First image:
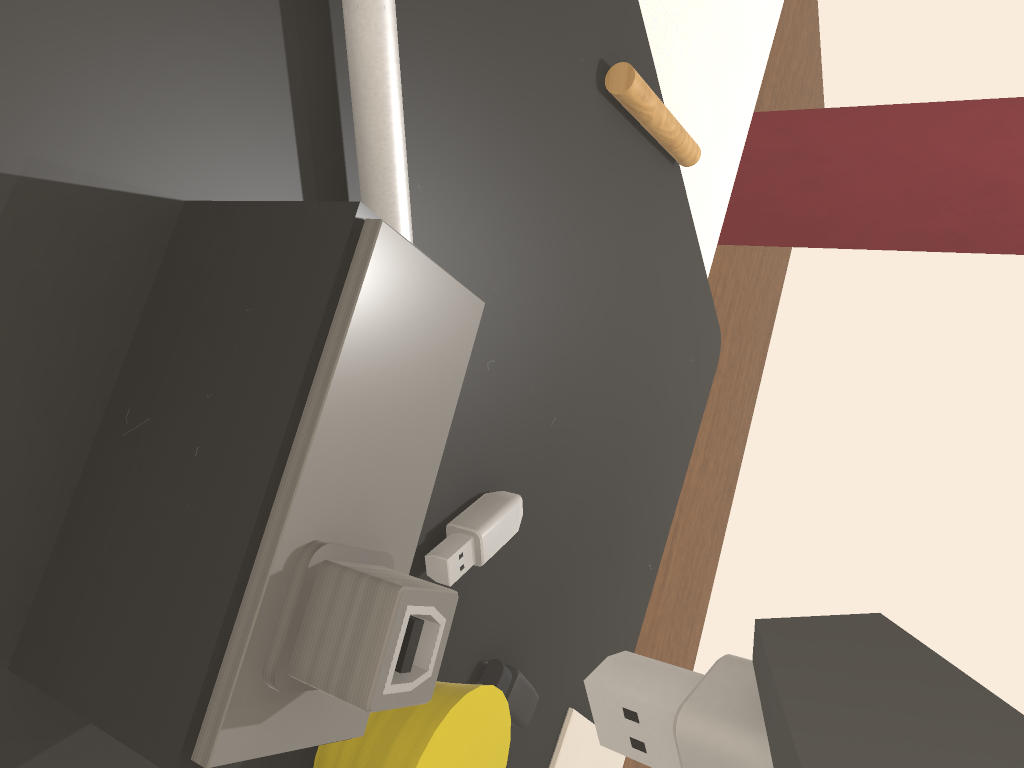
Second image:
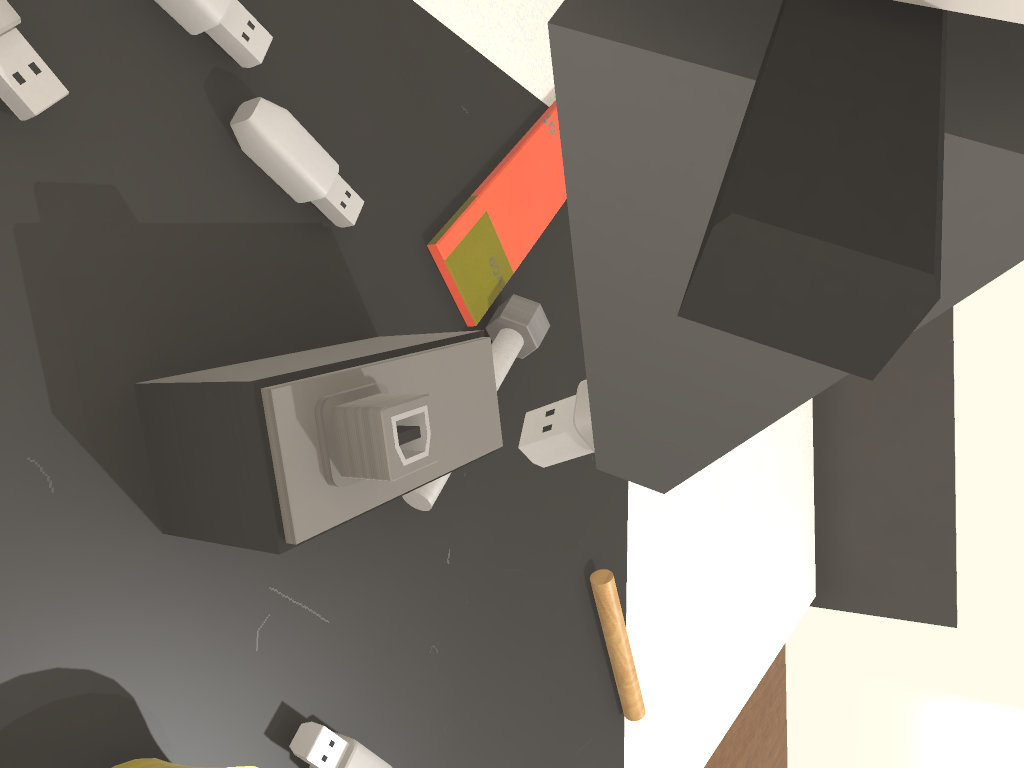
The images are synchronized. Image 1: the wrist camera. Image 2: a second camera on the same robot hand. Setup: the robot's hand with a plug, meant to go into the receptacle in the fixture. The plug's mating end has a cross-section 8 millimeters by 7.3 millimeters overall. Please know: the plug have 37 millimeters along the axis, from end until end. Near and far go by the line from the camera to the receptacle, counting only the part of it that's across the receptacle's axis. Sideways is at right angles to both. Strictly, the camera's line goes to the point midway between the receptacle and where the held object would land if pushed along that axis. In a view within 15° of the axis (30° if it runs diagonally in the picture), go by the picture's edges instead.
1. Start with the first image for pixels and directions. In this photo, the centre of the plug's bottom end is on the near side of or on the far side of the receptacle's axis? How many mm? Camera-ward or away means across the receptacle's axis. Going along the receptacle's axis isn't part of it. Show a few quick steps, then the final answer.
The first image: tip at [610, 691], receptacle at [417, 648]
The second image: tip at [533, 443], receptacle at [412, 435]
Let g be the gap along the axis, d the offset away from the first image's camera, and s the offset downward in the first image
s ≈ -3.1 mm
In the first image it looks 21.2 mm out along the axis: 0.85 g + 0.52 d + 0.01 s = 21.2
In the second image it looks 0.5 mm across the axis (down is positive): 1.0 d + 0.08 s = 0.5
Solving: g = 24.5 mm, d = 0.7 mm
=> Far side, 0.7 mm

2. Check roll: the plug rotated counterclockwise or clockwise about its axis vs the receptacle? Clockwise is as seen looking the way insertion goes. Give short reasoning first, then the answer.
Across its tip, its midline runs from [590, 712] to [628, 671]
Matched to the receptacle, that would run from [589, 690] to [629, 692]
So it's rolled about 37° counterclockwise
=> Counterclockwise

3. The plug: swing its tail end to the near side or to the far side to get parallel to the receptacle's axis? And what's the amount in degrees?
Far side, 18°

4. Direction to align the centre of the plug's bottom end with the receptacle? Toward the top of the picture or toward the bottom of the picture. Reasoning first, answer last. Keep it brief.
Tip at [610, 691], receptacle at [417, 648]
Gap along the axis ≈ 24.5 mm
Pushed straight in, it lands at [429, 624]
Its miss has a component of 26.5 px toward the top of the picture
Scale that way ≈ 8.56 px/mm
Offset = 26.5 / 8.56 = 3.1 mm
=> Down
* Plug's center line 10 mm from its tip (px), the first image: [690, 720]
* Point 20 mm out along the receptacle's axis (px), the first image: [562, 705]
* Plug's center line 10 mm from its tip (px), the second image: [582, 426]
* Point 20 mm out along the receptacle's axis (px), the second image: [501, 439]
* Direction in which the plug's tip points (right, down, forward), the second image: [-0.80, 0.31, 0.51]
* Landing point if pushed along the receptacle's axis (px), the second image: [423, 438]
